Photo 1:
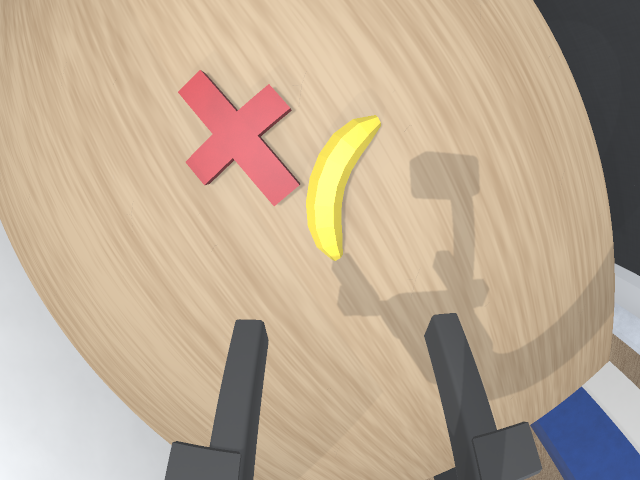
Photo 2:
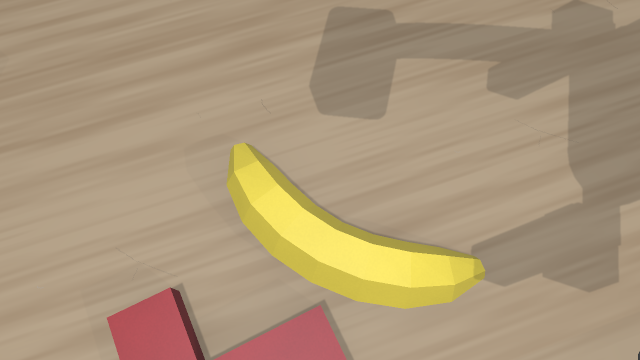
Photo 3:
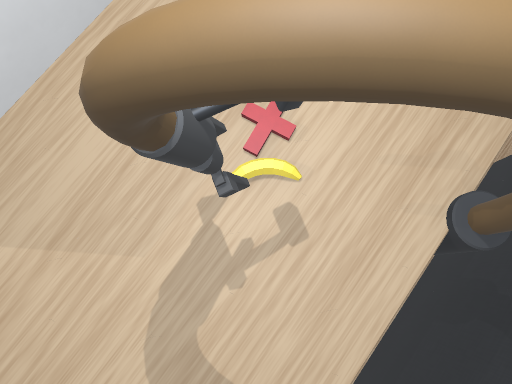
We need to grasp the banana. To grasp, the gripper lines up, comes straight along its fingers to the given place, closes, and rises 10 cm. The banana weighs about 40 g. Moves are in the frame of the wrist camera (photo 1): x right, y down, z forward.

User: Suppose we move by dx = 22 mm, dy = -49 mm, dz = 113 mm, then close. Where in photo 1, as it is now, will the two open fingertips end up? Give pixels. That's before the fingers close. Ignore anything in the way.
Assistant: (321, 222) and (403, 221)

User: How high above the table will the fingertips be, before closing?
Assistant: 8 mm

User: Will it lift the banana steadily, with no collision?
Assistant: No.
